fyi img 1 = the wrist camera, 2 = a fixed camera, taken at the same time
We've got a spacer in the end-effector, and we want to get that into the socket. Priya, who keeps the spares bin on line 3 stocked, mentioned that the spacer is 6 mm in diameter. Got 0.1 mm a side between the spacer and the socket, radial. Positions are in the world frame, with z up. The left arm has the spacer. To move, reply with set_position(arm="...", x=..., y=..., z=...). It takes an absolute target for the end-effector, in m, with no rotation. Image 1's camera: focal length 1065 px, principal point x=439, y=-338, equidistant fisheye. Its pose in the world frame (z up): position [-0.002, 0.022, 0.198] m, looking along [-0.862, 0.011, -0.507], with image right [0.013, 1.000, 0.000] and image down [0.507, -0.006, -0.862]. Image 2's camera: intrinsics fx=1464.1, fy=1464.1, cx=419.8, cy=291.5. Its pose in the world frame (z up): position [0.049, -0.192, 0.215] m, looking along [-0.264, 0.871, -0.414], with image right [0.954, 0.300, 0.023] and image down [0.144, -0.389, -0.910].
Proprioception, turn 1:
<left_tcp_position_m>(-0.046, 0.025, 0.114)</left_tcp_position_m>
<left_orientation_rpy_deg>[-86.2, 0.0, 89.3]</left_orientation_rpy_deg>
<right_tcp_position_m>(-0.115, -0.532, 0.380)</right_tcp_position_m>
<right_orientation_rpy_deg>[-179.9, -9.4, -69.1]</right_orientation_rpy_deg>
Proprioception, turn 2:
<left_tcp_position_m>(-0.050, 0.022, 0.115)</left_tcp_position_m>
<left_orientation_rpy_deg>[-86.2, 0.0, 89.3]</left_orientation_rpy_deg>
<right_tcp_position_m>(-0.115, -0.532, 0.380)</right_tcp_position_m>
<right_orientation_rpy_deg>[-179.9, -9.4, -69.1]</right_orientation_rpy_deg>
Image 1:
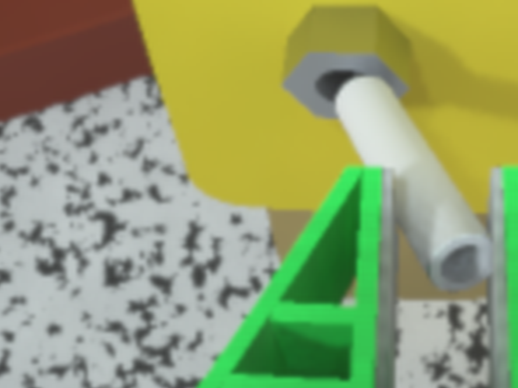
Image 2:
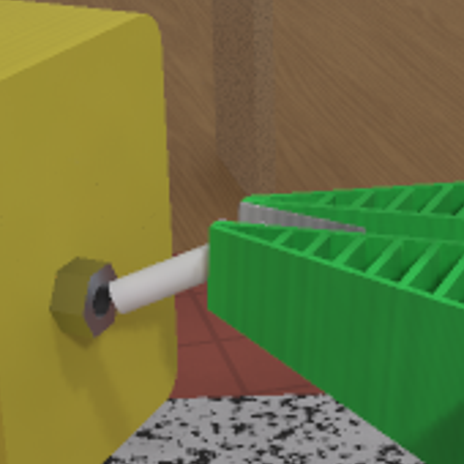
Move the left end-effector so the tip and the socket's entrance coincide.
set_position(arm="left", x=-0.052, y=0.020, z=0.115)
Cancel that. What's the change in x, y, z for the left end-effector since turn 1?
(-0.004, -0.003, 0.001)
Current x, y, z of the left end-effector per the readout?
(-0.050, 0.022, 0.115)
